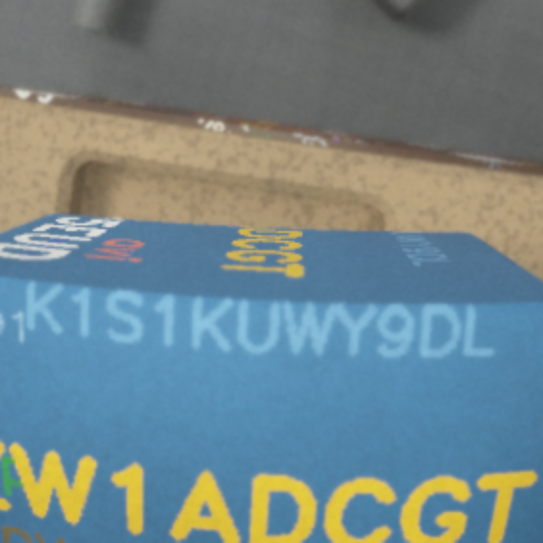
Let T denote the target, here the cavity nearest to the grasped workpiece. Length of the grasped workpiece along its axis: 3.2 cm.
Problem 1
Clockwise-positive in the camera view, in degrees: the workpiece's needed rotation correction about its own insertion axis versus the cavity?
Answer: 6.4°

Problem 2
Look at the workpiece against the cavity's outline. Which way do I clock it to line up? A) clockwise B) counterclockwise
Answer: A

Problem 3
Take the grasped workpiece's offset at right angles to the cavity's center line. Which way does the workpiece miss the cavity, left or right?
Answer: right

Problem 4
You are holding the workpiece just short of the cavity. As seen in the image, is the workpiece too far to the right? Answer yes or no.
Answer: Yes
